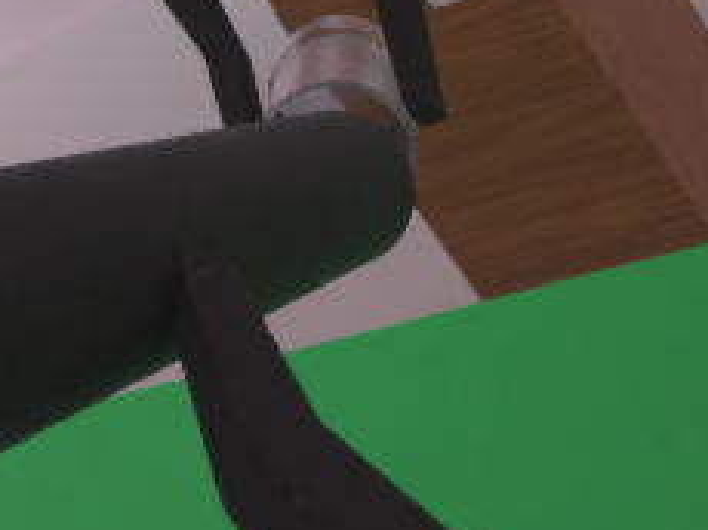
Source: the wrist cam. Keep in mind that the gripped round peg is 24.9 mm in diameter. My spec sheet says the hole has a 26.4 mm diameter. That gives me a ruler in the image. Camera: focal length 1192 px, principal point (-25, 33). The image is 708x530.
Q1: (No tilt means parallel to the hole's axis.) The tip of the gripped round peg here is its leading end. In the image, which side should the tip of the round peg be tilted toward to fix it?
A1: Left
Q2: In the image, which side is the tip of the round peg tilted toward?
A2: Right
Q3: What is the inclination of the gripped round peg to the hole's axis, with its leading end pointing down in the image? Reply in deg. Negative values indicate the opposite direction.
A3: 7
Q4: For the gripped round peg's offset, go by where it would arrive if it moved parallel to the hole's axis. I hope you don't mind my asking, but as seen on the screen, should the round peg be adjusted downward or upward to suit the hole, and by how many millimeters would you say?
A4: Downward, 3.0 mm
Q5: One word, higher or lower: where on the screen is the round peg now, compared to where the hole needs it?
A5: higher
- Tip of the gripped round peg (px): (335, 187)
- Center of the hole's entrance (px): (336, 157)
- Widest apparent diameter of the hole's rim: 151 px
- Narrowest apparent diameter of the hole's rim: 138 px
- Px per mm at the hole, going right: 5.7
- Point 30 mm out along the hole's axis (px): (332, 206)
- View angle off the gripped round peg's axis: 21°
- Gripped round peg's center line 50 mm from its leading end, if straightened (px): (327, 306)
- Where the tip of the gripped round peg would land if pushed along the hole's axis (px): (338, 141)
